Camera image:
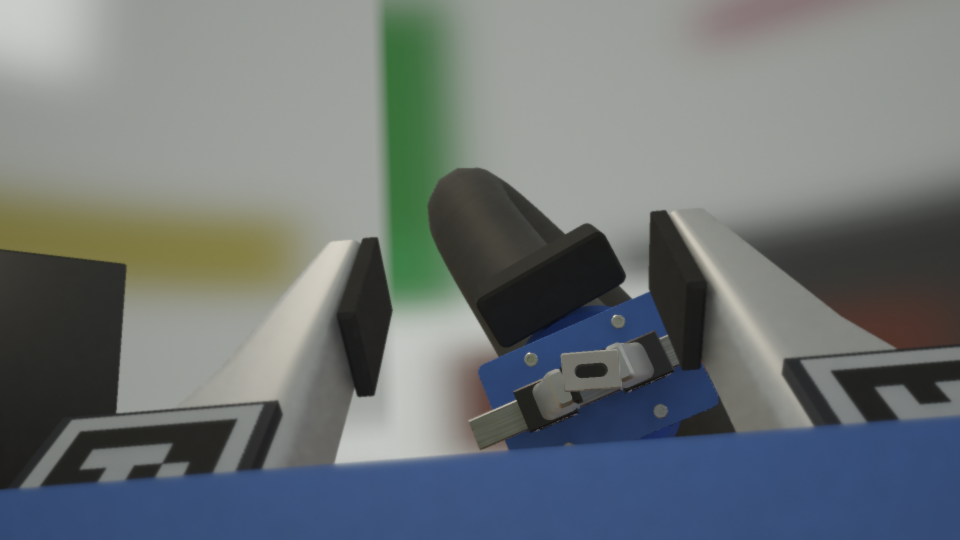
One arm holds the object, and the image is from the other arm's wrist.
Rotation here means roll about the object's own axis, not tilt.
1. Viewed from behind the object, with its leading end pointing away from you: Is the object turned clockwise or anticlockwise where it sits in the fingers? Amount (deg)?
Anticlockwise, 19°
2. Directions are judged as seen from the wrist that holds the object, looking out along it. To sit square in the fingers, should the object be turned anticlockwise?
No
